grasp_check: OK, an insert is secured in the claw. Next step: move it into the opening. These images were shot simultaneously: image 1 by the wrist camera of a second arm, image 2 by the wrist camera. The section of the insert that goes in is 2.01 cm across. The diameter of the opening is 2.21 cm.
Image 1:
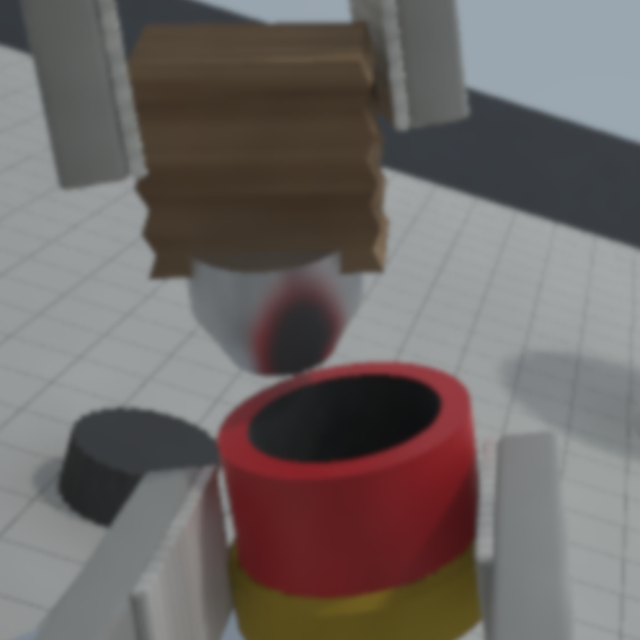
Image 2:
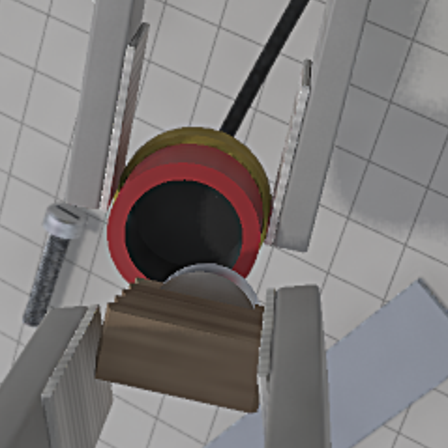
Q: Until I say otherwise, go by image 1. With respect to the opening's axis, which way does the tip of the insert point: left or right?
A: Left
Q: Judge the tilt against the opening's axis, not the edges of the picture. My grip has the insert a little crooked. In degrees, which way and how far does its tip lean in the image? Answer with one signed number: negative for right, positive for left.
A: 3°
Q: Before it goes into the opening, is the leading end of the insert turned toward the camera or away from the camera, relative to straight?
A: away
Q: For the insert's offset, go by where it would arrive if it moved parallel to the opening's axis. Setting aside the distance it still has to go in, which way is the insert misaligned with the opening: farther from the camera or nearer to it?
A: Farther
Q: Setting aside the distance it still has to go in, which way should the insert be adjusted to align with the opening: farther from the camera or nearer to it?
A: Nearer
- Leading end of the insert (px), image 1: [283, 346]
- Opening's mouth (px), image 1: [345, 415]
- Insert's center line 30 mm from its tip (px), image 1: [258, 120]
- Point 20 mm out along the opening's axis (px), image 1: [320, 250]
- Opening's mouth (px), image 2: [183, 236]
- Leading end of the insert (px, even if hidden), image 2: [211, 310]
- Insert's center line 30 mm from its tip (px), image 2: [188, 347]
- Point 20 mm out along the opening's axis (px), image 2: [171, 274]
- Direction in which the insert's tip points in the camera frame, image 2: [0.00, -0.06, 1.00]
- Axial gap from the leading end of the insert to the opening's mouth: 4.2 mm
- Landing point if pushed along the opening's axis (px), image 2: [213, 301]
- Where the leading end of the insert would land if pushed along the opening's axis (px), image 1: [288, 378]
